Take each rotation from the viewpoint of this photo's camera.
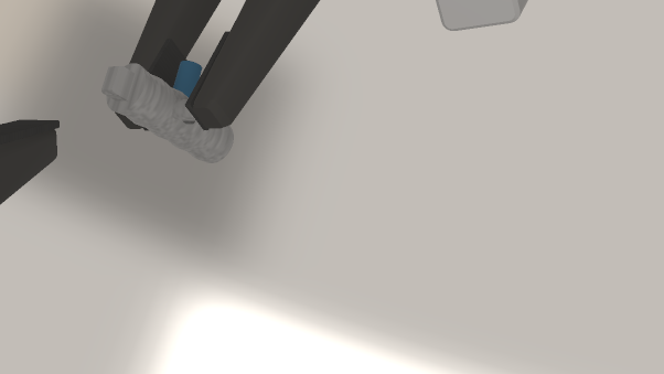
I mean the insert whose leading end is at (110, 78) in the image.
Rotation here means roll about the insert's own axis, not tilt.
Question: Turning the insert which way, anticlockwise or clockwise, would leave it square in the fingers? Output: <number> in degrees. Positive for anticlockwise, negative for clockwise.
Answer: 1.9
